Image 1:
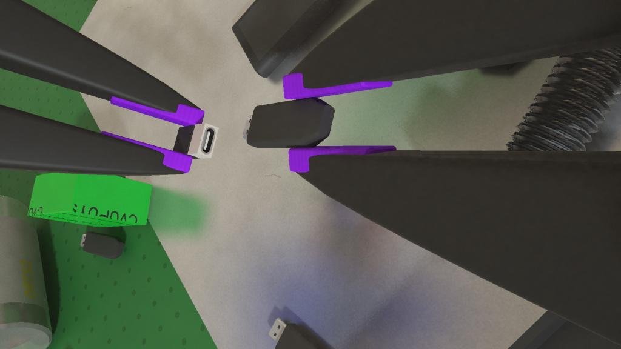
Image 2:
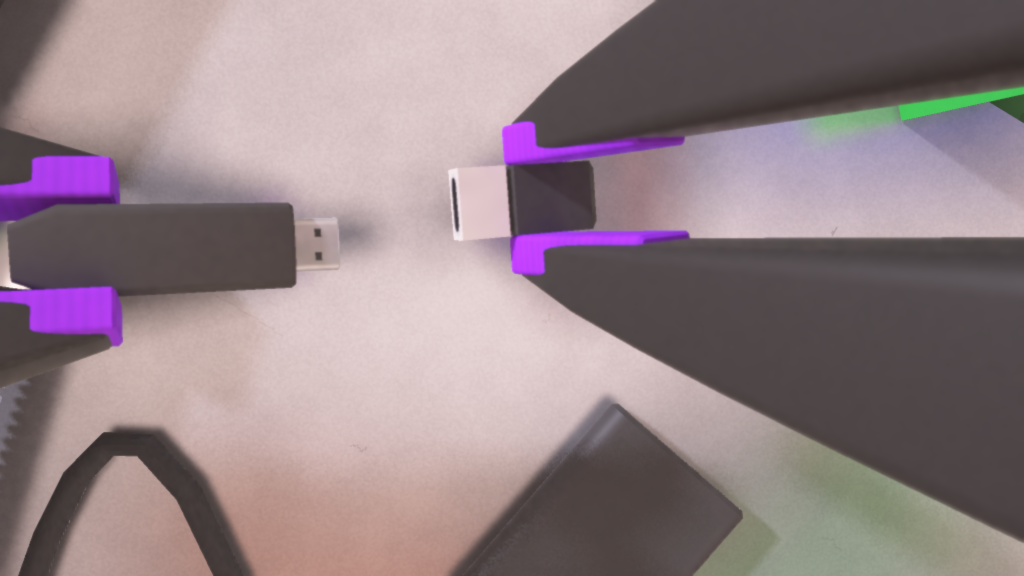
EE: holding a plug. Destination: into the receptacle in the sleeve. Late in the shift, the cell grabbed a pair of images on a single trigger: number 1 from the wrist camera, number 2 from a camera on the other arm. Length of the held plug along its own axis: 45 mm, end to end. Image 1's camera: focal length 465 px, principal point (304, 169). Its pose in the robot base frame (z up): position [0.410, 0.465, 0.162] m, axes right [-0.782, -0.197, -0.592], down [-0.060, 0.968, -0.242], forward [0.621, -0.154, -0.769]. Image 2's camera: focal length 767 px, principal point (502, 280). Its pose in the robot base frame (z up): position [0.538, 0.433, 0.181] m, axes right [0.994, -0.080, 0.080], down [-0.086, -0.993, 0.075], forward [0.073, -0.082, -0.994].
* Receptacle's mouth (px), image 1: (208, 140)
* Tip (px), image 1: (247, 127)
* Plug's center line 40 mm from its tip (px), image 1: (316, 121)
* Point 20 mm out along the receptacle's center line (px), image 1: (236, 137)
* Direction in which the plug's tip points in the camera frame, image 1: [-0.55, -0.04, 0.83]
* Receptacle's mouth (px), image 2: (455, 204)
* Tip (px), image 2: (338, 243)
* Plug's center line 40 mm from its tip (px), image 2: (49, 252)
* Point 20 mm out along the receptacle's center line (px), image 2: (329, 214)
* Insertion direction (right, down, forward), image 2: [0.95, -0.10, 0.30]
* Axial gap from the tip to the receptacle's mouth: 18.7 mm
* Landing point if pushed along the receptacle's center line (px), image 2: (452, 234)
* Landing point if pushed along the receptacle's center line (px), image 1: (220, 131)
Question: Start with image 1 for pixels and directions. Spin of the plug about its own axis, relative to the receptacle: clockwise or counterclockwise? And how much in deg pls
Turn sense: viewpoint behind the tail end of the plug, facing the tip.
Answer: Counterclockwise, 1.5 deg
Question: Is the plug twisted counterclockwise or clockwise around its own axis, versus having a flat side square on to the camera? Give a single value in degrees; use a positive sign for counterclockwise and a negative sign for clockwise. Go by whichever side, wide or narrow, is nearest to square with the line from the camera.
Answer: -21.4
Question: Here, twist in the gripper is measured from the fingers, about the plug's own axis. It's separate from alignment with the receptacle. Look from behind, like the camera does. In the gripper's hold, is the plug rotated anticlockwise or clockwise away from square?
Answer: It's rotated clockwise by 21.0 degrees.
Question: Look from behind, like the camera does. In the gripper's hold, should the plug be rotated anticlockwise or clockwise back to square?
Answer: It should be rotated anticlockwise by 21.0 degrees.
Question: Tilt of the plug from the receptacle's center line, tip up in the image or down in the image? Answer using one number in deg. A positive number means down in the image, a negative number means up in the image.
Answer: -1.3
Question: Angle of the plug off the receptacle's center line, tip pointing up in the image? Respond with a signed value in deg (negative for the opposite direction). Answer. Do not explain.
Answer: 1.3
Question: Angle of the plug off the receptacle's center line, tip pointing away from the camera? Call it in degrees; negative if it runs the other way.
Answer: 5.2
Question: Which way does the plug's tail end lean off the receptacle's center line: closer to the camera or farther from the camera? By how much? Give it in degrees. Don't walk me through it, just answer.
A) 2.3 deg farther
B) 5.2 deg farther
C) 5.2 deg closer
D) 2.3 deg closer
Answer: C
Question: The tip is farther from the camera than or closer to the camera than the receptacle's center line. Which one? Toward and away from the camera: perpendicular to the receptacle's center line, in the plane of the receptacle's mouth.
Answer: Farther
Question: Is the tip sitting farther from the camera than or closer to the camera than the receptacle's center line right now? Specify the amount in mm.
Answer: Farther, 5.4 mm
